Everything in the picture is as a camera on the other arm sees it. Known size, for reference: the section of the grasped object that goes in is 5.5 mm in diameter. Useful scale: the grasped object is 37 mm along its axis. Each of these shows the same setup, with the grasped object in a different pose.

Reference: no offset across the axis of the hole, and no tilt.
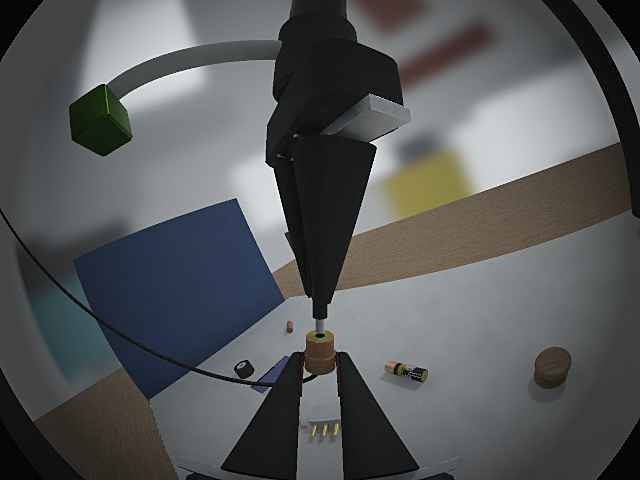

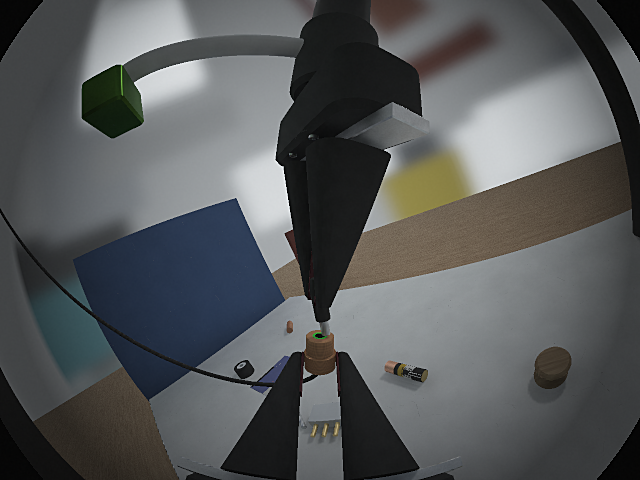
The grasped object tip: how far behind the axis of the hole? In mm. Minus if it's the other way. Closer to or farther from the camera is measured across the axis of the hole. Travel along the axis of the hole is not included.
-1
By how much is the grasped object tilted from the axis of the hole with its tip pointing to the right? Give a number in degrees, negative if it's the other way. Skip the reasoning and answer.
+10
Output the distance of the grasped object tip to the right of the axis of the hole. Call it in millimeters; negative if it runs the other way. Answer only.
+4
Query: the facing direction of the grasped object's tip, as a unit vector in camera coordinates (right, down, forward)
[0.18, 0.98, 0.08]
